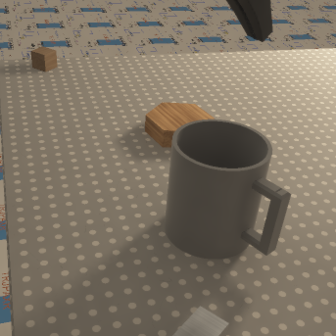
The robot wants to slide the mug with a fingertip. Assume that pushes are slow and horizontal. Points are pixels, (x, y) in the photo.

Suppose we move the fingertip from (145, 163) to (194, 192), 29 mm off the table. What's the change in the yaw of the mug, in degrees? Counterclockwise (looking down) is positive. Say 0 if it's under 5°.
0

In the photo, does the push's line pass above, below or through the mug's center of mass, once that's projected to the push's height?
Through it

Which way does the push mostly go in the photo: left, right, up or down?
right
